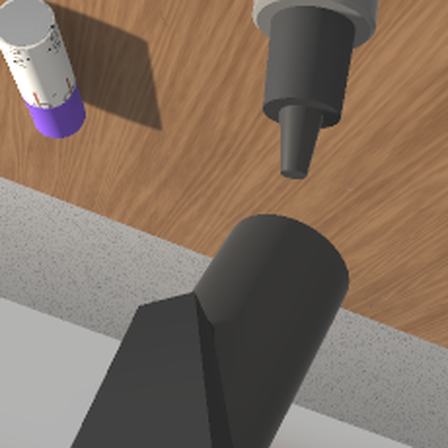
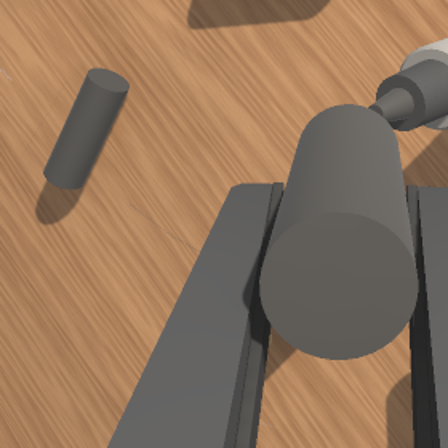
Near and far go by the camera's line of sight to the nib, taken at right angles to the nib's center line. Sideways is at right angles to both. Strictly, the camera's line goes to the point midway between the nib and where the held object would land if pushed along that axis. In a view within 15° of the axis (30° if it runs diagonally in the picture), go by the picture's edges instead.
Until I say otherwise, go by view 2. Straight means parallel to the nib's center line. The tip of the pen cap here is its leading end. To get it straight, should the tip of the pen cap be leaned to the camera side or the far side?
Lean it 30.1° to the camera side.

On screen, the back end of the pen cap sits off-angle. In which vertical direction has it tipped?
Down

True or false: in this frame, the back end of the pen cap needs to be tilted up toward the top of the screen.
True

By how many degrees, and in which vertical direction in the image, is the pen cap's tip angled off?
14.0° up

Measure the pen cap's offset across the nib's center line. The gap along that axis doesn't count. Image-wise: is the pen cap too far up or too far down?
Too far down

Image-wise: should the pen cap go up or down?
Up

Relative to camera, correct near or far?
Far
